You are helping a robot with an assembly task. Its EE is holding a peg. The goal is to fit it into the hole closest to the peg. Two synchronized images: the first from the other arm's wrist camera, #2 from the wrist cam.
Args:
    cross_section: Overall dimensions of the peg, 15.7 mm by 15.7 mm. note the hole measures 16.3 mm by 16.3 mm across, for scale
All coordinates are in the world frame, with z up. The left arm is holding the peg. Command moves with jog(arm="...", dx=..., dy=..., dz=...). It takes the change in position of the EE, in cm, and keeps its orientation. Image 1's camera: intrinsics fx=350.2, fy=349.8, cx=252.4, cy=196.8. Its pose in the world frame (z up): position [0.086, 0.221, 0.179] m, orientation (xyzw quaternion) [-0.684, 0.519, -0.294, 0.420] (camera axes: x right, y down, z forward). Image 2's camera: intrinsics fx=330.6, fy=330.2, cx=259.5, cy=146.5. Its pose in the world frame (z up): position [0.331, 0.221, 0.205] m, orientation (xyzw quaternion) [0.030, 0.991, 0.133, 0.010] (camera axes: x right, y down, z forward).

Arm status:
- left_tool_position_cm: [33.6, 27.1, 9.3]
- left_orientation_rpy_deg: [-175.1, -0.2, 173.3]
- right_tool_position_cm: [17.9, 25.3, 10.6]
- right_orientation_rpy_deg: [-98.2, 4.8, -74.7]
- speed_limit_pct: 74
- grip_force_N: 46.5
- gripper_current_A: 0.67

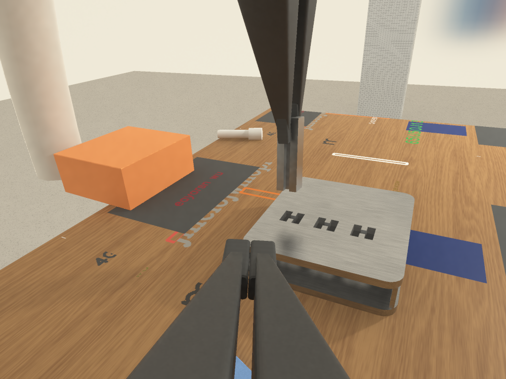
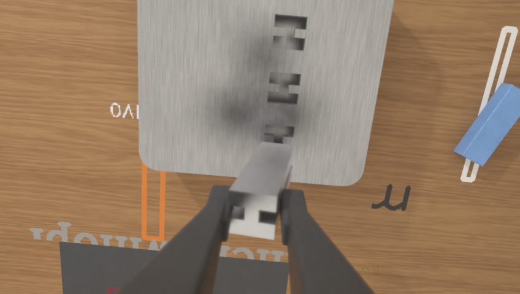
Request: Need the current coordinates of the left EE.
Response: [33.6, 27.1, 9.3]
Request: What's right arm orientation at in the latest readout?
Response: [-98.2, 4.8, -74.7]
